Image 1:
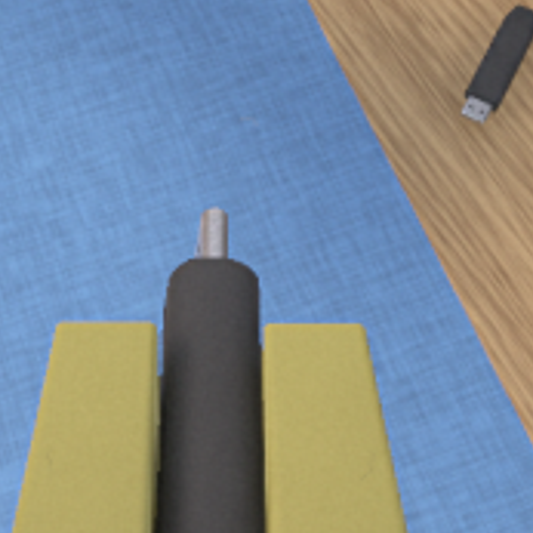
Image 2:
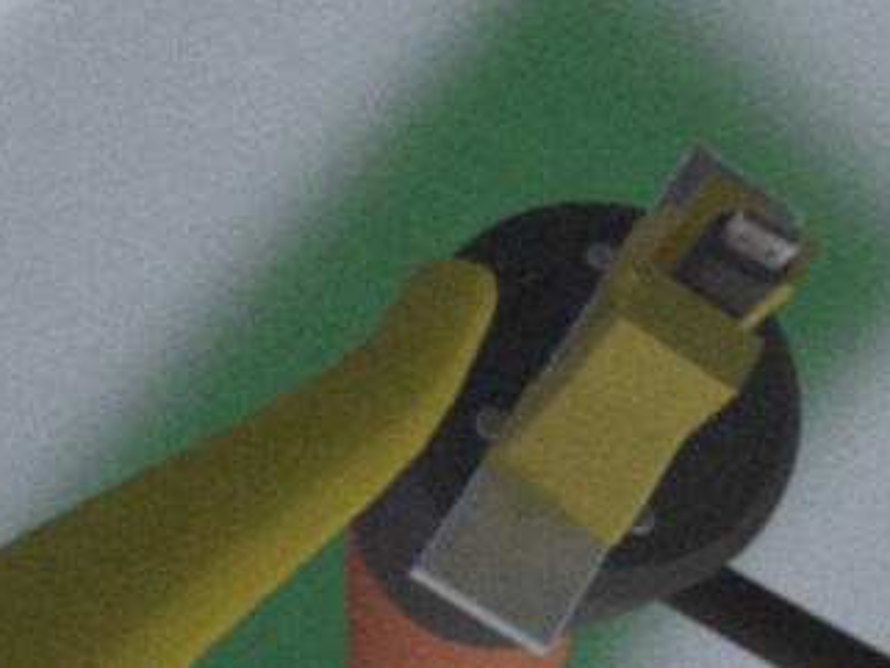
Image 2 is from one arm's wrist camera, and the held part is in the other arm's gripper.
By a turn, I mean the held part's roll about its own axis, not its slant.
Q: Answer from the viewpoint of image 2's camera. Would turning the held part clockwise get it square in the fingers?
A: Yes
